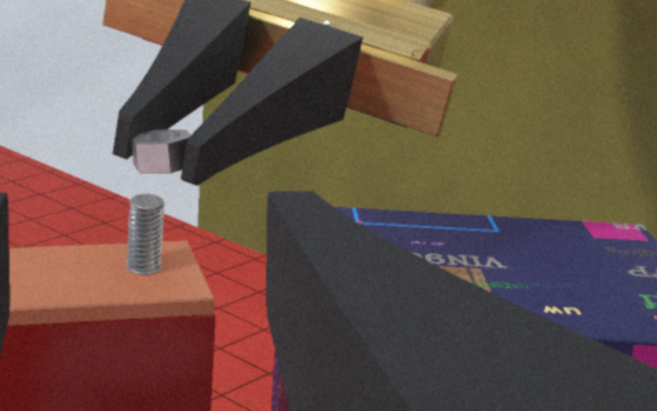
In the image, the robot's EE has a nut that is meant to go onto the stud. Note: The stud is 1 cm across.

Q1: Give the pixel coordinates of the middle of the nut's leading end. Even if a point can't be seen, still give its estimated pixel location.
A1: (164, 166)
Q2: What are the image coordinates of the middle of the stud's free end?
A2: (147, 200)
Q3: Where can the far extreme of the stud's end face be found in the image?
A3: (147, 193)
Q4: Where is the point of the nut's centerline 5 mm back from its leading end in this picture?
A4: (162, 148)
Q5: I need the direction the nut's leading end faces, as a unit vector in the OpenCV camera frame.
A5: [0.10, 0.98, 0.17]
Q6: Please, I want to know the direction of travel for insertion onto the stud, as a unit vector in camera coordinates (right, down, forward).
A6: [-0.05, 0.95, 0.32]
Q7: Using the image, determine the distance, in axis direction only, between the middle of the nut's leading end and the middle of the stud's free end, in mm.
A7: 8.8
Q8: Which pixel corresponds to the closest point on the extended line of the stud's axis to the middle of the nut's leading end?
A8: (149, 171)
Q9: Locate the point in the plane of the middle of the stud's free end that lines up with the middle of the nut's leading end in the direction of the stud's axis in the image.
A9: (162, 194)
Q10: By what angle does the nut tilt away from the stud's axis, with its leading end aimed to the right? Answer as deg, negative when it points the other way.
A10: 8.8
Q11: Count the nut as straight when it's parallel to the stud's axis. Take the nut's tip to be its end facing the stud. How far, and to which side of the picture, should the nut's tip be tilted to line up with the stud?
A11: 8.8° to the left
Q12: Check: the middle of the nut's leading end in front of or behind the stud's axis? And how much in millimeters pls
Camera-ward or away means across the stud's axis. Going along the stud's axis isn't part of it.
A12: 4.5 mm behind
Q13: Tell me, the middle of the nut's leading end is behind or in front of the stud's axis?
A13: behind
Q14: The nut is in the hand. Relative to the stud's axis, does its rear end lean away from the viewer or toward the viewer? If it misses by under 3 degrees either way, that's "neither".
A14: away
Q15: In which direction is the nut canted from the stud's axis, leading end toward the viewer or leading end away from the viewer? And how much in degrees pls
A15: 8.9 degrees toward
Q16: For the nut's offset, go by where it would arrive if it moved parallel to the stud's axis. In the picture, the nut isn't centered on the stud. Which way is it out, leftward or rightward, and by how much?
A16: Rightward, 4.1 mm
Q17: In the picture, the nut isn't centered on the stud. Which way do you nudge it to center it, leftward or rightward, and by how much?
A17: Leftward, 4.1 mm
